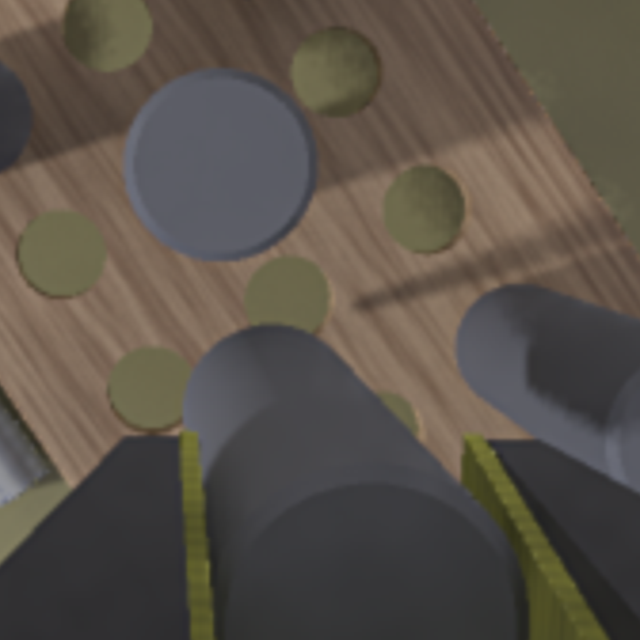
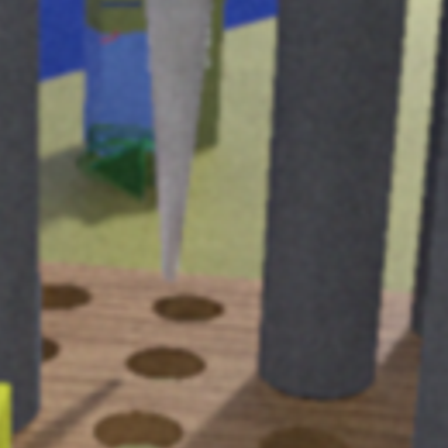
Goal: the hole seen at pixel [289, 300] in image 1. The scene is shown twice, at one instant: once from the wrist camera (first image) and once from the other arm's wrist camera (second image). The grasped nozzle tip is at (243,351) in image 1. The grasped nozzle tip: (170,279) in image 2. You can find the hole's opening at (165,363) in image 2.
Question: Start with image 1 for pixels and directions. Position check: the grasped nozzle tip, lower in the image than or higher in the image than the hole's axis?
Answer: Lower
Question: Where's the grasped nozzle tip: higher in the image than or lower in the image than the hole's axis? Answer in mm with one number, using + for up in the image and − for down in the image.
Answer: -6.2
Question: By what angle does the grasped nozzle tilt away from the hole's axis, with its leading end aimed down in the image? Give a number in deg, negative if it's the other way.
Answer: 0
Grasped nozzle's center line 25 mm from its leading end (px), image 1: (254,375)
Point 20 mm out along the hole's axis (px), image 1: (302,313)
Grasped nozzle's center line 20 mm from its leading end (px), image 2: (174,161)
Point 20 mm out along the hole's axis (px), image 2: (169,245)
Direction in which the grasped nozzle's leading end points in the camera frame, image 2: [-0.03, 0.94, 0.33]
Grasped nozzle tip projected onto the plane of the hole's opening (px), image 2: (168,339)
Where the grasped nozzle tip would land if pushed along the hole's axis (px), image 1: (239,342)
